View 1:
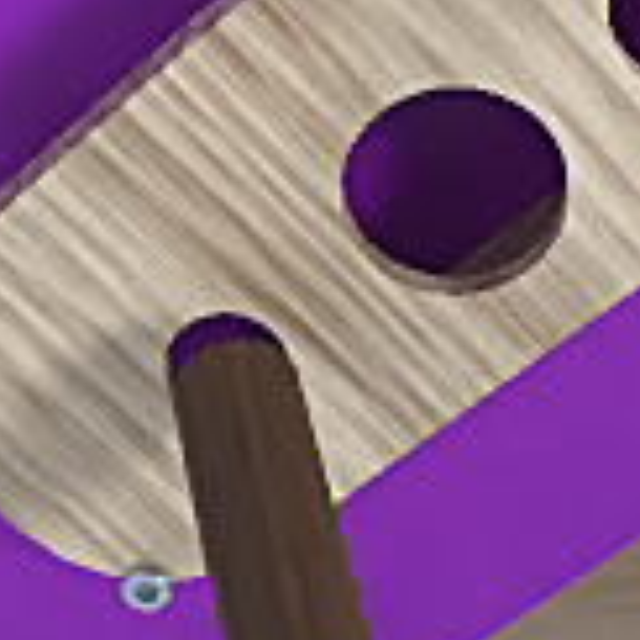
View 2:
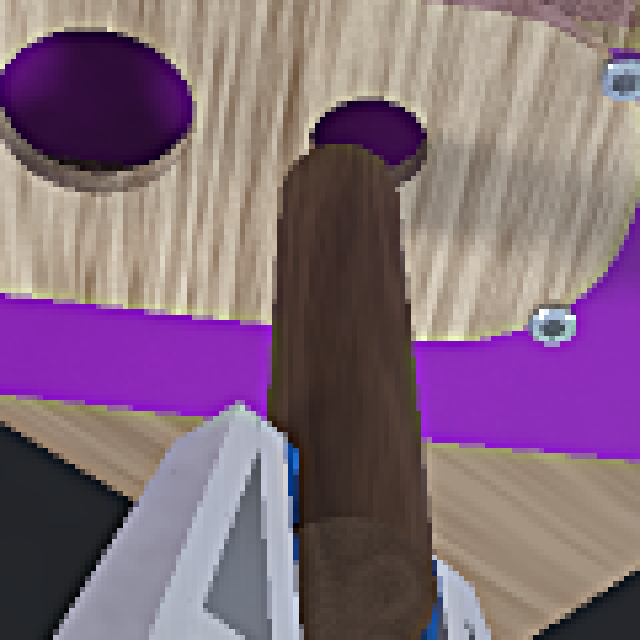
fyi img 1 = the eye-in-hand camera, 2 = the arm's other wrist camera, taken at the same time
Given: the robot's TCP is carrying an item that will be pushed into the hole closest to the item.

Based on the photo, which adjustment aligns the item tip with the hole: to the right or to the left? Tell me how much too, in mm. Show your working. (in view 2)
Leading end at (339, 199), hole at (368, 146)
Gap along the axis ≈ 8.2 mm
Pushed straight in, it lands at (339, 150)
Its miss has a component of 28.5 px to the left
Scale that way ≈ 9.56 px/mm
Offset = 28.5 / 9.56 = 3.0 mm
So: 3.0 mm right
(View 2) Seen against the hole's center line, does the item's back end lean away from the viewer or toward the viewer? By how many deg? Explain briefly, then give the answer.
If it were straight, the item would be seen about 39° from end-on
It's seen about 21° from end-on
Its back end leans 39 - 21 = 18° toward the viewer, so its leading end points away from the viewer
So: 18° toward
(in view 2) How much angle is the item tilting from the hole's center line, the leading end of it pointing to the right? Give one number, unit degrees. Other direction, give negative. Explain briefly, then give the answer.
Leading end at (339, 199)
50 mm back along its center line: (343, 432)
If it were straight, that would be at (337, 582)
The difference has a component of 7.6 px to the right
At about 12.55 px/mm, that's 7.6 / 12.55 = 0.6 mm
Its back end leans asin(0.6 / 50) = 1° that way, so its leading end points to the left
So: -1
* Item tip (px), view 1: (235, 389)
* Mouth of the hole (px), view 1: (227, 369)
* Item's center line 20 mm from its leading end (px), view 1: (272, 545)
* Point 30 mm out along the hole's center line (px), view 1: (198, 549)
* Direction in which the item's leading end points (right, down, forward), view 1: [-0.24, -0.76, 0.60]
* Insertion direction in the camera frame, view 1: [-0.02, -0.63, 0.78]
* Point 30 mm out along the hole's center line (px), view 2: (370, 343)
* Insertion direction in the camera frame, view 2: [-0.02, -0.63, 0.78]
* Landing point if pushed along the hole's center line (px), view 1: (242, 346)
